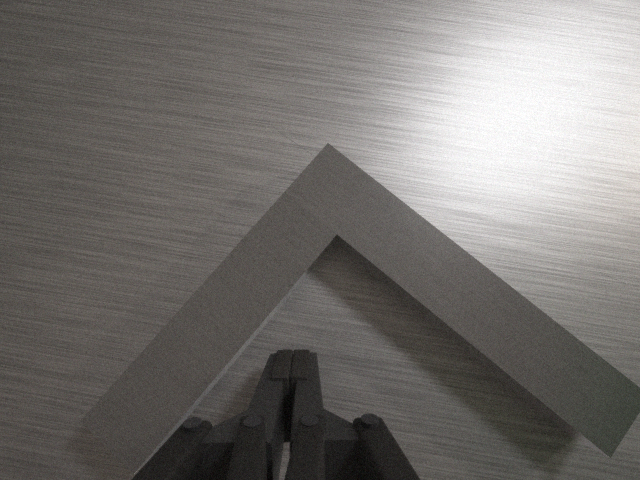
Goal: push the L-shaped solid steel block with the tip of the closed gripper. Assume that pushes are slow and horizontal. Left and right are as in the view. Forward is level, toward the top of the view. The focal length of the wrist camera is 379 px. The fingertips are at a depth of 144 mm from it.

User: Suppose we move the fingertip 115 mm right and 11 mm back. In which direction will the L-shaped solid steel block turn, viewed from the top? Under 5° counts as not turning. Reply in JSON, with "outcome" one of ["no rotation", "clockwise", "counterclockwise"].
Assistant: {"outcome": "counterclockwise"}
